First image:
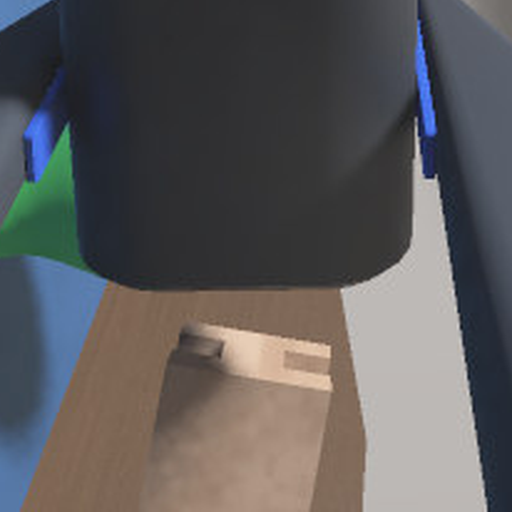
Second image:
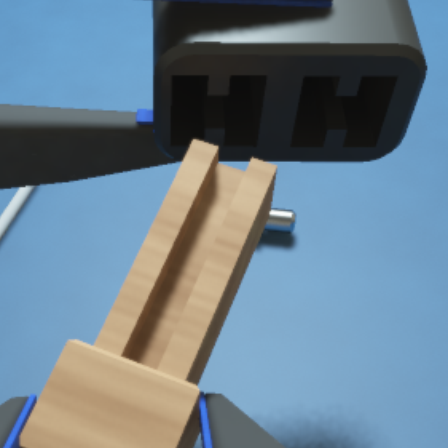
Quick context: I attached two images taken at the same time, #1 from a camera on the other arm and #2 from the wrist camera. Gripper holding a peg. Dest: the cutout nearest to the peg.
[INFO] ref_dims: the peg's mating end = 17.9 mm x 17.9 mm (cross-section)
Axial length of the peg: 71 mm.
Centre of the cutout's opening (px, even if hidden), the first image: [250, 219]
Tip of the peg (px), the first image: [253, 353]
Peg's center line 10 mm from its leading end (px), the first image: [237, 442]
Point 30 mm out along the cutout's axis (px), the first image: [256, 444]
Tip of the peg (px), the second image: [233, 177]
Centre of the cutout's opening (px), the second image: [216, 112]
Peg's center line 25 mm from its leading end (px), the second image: [188, 276]
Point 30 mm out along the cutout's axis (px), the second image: [223, 214]
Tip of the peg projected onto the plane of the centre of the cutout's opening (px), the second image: [228, 113]
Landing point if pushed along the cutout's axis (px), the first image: [249, 205]
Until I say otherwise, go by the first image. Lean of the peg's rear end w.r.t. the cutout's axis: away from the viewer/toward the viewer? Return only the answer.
Toward
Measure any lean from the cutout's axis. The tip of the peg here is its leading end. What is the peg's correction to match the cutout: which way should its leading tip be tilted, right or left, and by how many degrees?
Left, 12.6 degrees
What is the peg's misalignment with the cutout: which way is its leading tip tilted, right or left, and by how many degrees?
Right, 12.6 degrees
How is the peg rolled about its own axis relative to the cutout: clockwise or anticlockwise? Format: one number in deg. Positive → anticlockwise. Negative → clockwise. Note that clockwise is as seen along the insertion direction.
1.3
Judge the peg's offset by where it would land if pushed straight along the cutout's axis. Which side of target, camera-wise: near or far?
Far.
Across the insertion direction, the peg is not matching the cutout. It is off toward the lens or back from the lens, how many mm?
Back from the lens, 3 mm.
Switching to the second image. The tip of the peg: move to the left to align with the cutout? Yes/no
Yes
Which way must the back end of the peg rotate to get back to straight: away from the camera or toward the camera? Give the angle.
Toward the camera, 8.2°
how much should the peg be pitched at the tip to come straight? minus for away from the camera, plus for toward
-8.2°
